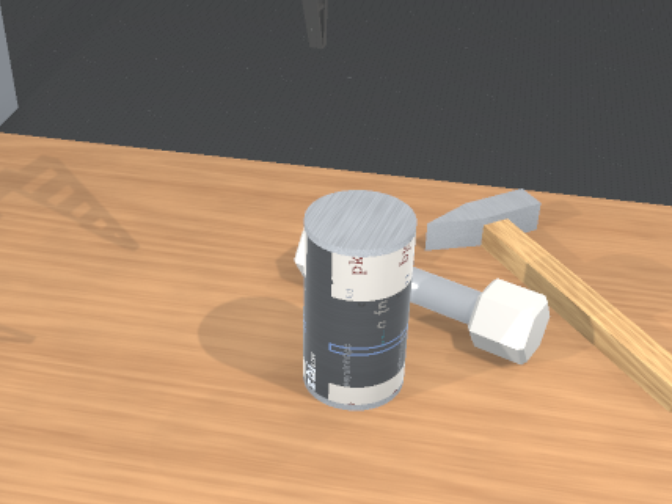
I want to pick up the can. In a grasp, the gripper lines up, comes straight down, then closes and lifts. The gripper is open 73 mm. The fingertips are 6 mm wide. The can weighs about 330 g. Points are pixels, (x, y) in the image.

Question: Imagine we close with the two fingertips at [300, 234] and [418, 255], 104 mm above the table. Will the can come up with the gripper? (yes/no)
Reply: yes
